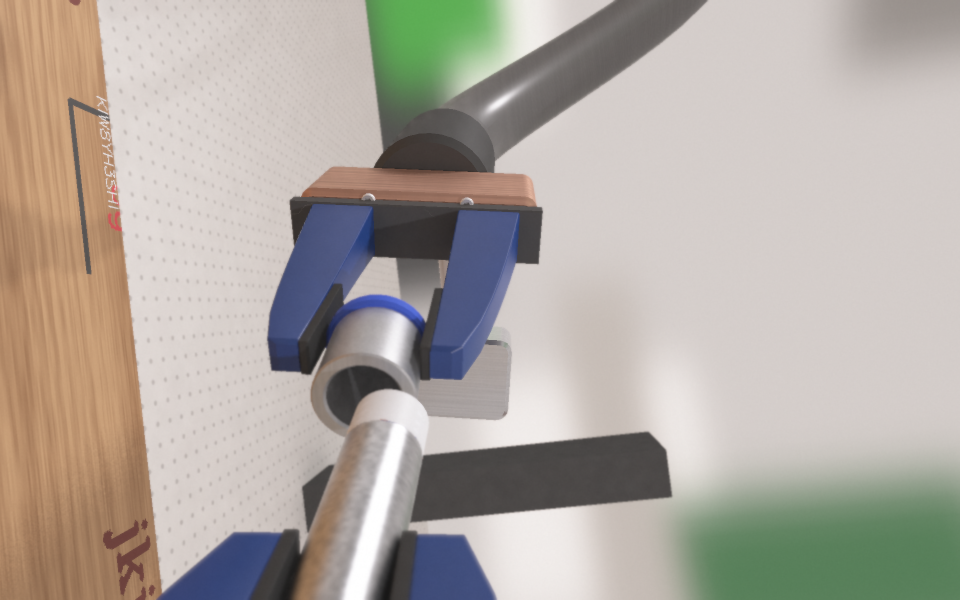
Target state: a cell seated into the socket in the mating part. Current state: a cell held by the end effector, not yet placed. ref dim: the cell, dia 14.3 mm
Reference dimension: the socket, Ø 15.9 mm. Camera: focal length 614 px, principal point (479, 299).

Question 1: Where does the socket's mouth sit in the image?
(363, 399)
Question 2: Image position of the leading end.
(392, 419)
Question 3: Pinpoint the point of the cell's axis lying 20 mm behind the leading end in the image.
(371, 492)
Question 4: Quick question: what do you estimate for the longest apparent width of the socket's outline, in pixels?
77 px
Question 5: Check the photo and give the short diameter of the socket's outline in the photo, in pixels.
63 px
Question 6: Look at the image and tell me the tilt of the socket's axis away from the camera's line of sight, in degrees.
36°
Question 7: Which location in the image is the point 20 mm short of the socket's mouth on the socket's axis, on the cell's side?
(346, 464)
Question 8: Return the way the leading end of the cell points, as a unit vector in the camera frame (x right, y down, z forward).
[0.04, -0.42, 0.90]
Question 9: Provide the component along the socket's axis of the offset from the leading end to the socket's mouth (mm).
9.4 mm
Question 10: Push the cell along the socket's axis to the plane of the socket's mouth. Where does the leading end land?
(397, 392)
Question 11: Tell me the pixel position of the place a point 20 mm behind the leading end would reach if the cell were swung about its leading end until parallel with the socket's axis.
(378, 493)
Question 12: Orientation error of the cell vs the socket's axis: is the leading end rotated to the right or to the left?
right
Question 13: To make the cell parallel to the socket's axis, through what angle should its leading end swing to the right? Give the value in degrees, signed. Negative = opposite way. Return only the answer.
-3
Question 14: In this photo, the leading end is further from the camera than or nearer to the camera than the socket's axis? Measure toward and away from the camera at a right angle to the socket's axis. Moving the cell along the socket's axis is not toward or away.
nearer
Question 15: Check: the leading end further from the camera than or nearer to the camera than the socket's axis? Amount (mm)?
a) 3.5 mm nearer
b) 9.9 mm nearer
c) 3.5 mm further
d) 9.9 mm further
a
